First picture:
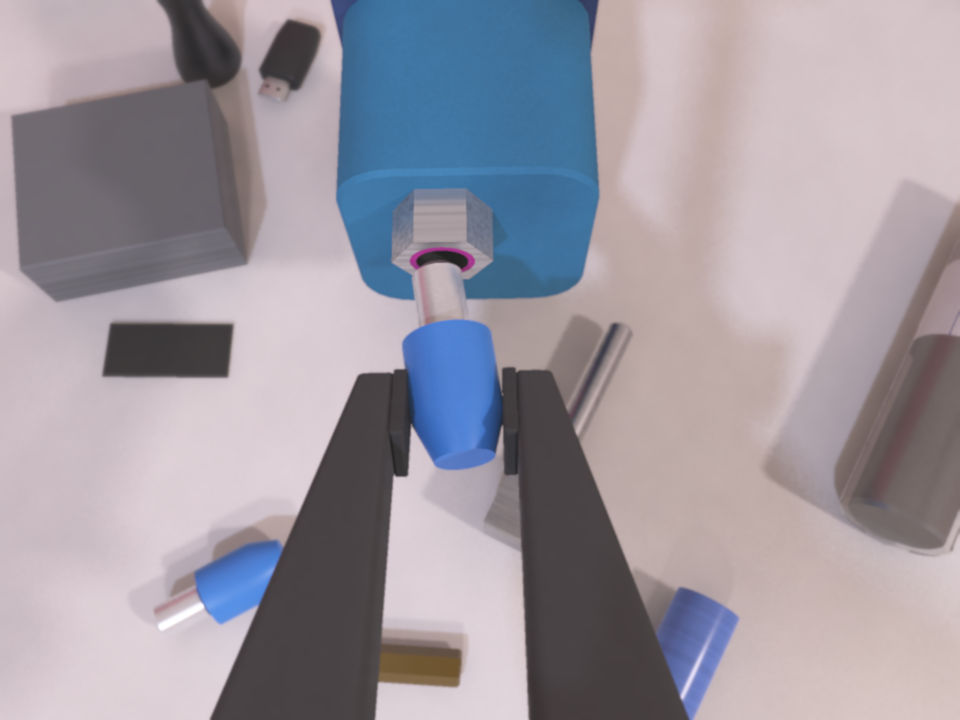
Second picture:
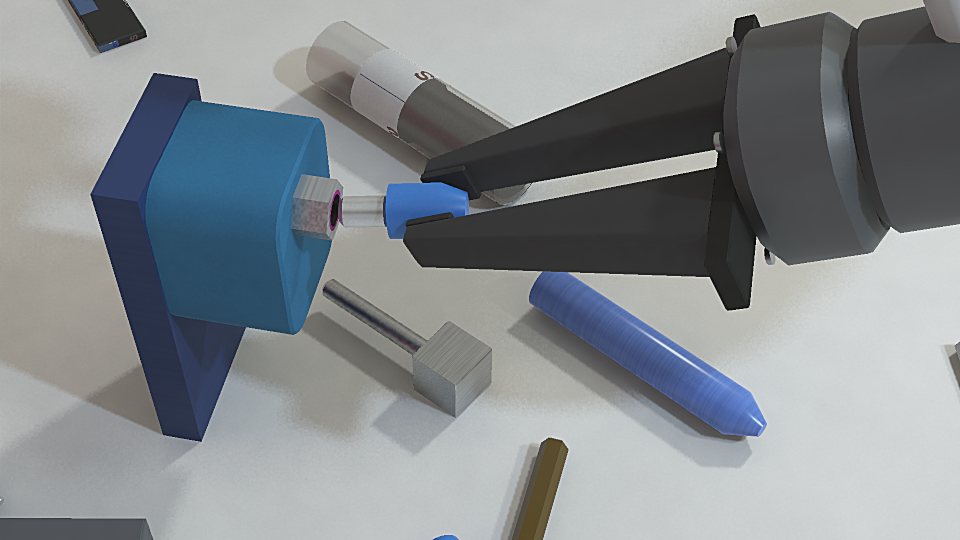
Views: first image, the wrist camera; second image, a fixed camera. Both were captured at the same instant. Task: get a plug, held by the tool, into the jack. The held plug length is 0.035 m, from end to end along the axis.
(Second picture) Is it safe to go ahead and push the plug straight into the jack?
Not yet. Tilt the plug's back end 9° toward the bottom of the picture, pivoting on its leading end. Move the plug 1 mm away from the viewer. Then push it straight in.
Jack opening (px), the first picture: [442, 261]
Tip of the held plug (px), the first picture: [435, 269]
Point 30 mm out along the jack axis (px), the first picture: [442, 425]
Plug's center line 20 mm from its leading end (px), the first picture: [451, 372]
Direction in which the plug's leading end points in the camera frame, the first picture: [-0.15, -0.90, 0.41]
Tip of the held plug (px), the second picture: [340, 211]
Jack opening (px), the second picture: [335, 210]
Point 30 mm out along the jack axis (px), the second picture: [440, 226]
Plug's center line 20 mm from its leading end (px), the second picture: [411, 210]
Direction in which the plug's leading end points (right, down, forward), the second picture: [-0.99, 0.01, 0.10]
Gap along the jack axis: 2 mm
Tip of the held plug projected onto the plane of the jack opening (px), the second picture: [333, 210]
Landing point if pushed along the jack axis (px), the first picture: [435, 259]
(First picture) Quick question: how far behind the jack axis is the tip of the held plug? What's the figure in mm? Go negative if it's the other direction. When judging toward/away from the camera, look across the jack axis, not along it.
-1
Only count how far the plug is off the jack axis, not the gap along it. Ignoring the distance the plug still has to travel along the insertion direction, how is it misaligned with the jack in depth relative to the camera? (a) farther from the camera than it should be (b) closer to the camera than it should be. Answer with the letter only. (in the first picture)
b
